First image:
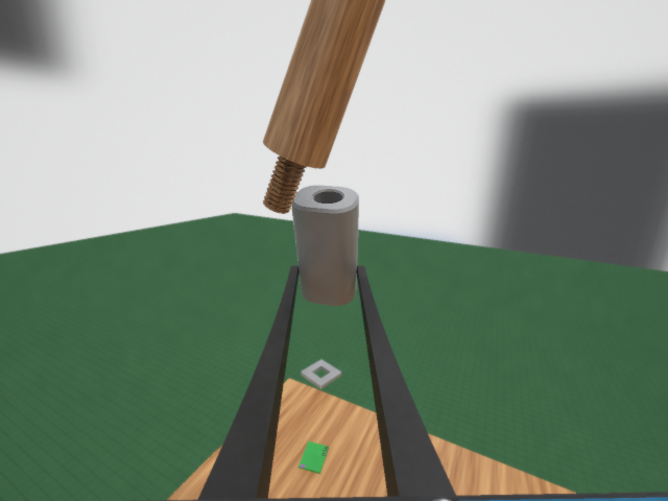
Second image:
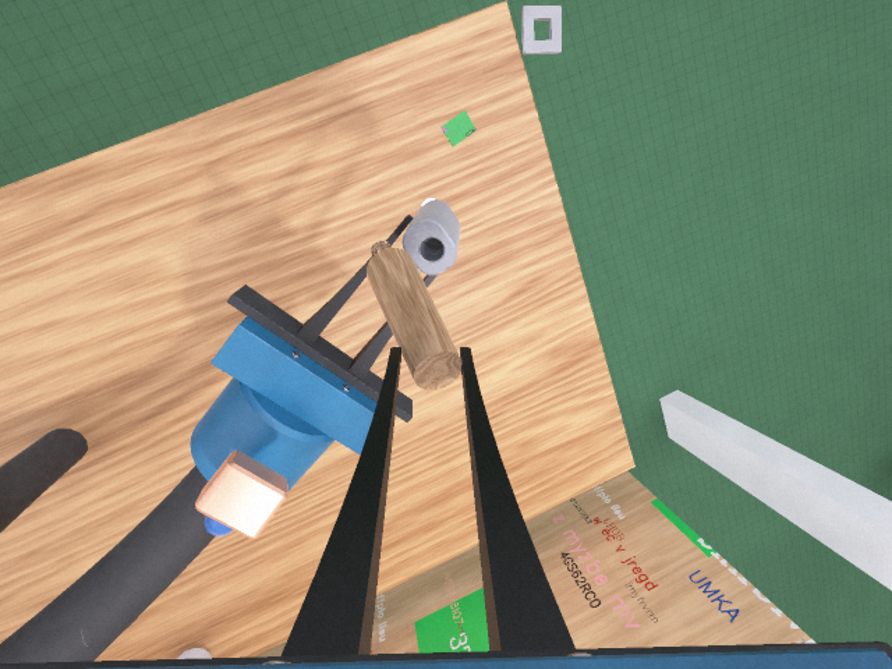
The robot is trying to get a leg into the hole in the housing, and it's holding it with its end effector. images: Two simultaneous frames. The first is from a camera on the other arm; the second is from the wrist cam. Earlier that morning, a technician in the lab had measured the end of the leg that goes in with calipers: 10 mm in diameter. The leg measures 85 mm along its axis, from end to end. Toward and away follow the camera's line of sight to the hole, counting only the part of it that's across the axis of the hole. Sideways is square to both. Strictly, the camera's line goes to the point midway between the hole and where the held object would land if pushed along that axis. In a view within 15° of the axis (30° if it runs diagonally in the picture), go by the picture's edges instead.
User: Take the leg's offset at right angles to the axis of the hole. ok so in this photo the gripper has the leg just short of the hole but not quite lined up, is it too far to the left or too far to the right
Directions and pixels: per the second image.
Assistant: too far to the left

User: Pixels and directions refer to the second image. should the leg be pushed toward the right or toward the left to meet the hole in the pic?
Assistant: toward the right

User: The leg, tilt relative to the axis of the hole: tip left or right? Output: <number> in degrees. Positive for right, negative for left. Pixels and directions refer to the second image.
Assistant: -25

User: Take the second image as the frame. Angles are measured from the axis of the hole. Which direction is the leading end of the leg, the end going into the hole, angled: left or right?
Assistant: left
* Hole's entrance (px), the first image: (328, 196)
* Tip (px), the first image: (276, 206)
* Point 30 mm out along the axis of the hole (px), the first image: (325, 114)
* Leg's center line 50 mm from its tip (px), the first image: (331, 50)
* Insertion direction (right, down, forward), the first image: [0.02, 0.81, 0.59]
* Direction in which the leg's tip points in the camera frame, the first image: [-0.39, 0.81, 0.44]
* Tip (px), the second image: (381, 249)
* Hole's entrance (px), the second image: (431, 250)
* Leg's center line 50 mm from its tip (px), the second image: (409, 309)
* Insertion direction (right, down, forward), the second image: [0.06, -0.47, 0.88]
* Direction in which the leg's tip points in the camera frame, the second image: [-0.33, -0.60, 0.73]
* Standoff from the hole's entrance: 3.5 mm
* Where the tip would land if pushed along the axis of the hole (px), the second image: (382, 247)
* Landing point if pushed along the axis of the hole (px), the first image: (277, 215)

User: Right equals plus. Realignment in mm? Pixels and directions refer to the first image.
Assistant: 19.3 mm

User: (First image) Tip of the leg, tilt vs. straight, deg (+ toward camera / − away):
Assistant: 4°
